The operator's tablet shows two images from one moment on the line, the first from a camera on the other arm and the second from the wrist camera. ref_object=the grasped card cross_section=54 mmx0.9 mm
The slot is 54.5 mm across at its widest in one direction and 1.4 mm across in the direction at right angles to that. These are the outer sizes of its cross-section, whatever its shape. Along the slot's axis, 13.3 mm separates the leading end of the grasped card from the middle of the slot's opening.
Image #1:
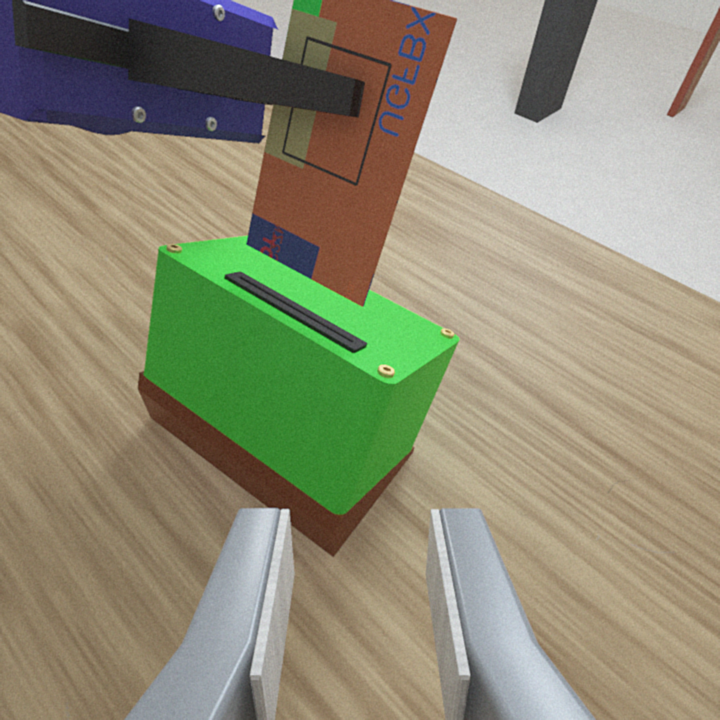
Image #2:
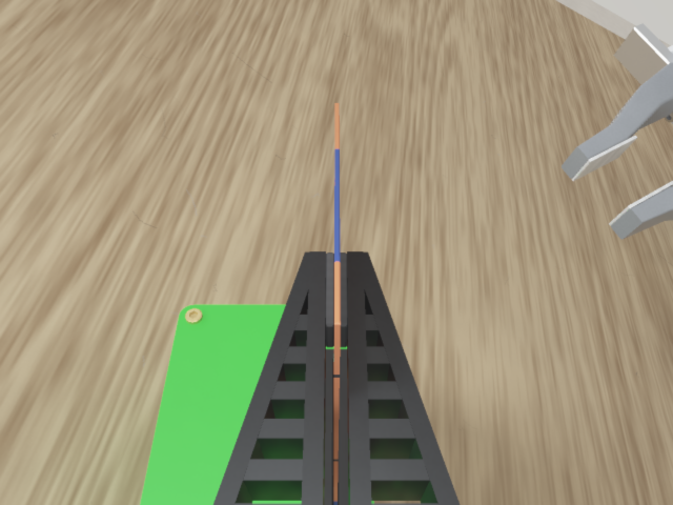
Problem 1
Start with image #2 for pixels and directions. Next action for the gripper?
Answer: It's lined up and straight, so guide it straight in.
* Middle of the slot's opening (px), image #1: (293, 307)
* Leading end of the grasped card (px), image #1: (301, 274)
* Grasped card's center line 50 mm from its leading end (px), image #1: (339, 128)
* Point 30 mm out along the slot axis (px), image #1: (313, 230)
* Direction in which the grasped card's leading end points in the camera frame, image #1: [-0.28, 0.84, 0.47]
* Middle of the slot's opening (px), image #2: (335, 438)
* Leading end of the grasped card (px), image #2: (335, 418)
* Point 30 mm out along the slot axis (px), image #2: (335, 389)
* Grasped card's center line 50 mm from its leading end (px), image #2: (336, 314)
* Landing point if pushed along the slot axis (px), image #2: (335, 438)
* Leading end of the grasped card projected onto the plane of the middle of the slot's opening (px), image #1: (293, 307)
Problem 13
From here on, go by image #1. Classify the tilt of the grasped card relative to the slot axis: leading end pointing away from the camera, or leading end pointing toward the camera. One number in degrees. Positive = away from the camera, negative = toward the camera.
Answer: 0
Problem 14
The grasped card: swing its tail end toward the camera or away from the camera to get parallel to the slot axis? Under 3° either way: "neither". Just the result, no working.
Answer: neither
